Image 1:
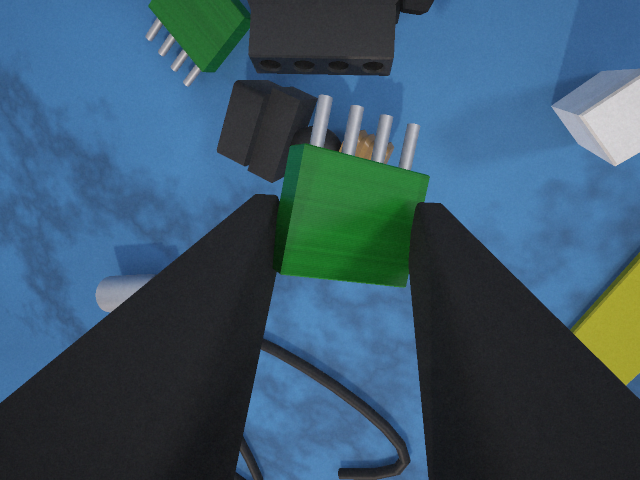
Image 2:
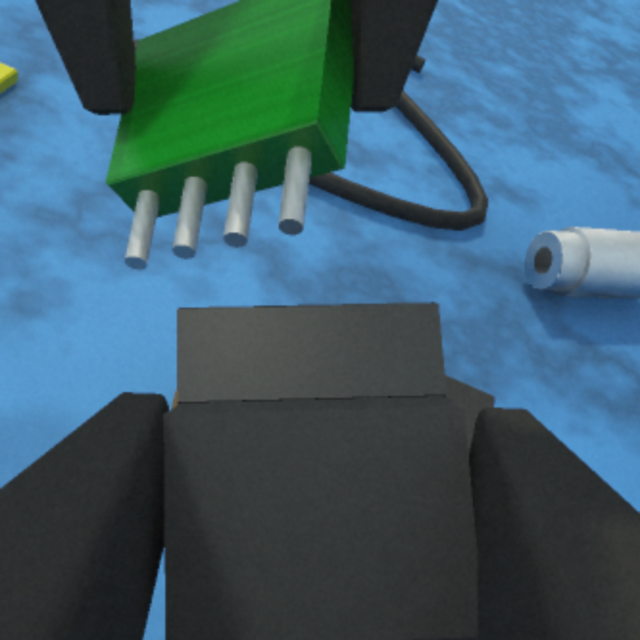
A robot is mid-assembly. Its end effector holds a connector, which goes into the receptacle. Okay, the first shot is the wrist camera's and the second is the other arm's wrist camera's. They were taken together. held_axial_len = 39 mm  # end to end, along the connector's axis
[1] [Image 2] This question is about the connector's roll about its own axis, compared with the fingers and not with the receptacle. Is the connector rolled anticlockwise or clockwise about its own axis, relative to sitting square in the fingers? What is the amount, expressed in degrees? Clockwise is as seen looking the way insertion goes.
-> 28 deg clockwise

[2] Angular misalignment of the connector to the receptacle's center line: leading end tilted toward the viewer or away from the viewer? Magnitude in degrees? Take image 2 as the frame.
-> 8 deg toward

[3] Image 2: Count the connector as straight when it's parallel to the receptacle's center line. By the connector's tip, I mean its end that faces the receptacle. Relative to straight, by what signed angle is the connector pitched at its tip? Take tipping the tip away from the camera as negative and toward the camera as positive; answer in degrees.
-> +8°

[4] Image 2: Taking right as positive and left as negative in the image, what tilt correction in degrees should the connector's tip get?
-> 8°

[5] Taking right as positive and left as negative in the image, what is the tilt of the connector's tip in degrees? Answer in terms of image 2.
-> -8°

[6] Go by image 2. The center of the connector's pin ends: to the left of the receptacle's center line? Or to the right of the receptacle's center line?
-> left

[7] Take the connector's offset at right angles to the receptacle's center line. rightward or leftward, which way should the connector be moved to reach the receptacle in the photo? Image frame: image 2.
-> rightward

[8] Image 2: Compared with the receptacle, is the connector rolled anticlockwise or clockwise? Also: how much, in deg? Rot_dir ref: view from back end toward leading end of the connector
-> 29 deg clockwise
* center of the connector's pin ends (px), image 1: (372, 111)
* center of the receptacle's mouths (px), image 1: (321, 66)
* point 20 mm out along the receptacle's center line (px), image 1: (316, 151)
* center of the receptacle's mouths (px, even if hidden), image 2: (305, 317)
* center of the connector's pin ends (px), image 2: (209, 246)
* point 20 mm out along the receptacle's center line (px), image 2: (298, 178)
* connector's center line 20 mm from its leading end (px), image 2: (228, 128)
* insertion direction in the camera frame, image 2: [0.04, 0.98, -0.22]
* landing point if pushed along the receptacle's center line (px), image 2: (210, 319)
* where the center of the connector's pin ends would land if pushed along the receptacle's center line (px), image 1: (374, 68)
